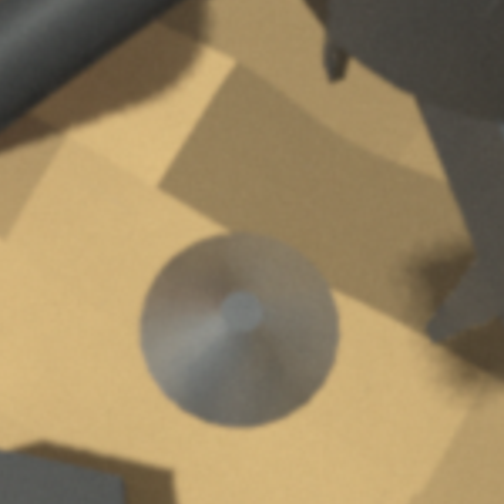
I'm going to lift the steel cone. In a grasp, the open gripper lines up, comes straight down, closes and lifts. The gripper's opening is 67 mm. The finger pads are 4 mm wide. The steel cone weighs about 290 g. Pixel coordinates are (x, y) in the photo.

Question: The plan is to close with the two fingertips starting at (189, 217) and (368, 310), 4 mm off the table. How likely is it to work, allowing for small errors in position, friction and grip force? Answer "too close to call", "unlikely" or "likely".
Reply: unlikely
